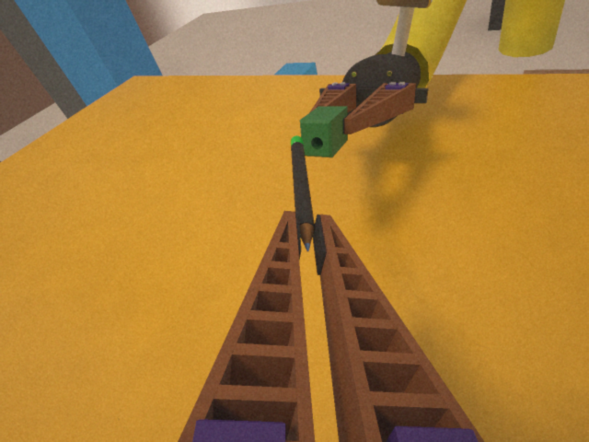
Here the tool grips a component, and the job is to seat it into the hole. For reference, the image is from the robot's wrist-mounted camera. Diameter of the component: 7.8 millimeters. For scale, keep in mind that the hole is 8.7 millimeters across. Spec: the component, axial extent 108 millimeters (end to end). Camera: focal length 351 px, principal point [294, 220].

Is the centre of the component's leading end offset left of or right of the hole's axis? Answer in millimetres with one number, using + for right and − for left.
-6.5

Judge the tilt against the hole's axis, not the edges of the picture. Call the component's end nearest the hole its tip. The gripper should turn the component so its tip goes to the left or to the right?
So the tip goes to the right.

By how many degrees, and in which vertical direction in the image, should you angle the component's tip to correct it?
3° down

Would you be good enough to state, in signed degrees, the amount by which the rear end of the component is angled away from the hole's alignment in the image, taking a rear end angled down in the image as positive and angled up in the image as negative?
+3°

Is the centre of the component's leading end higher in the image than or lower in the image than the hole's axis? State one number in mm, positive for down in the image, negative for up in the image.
-7.5

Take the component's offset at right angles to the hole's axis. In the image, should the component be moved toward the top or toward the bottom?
Bottom

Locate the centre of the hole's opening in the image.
[317, 143]

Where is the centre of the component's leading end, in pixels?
[296, 140]

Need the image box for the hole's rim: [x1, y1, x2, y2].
[311, 137, 323, 149]

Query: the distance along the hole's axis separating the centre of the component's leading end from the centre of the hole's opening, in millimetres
20.5 mm

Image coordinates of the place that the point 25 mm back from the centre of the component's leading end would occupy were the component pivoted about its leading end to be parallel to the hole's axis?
[279, 154]

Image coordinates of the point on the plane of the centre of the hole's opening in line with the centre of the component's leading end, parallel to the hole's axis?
[308, 131]
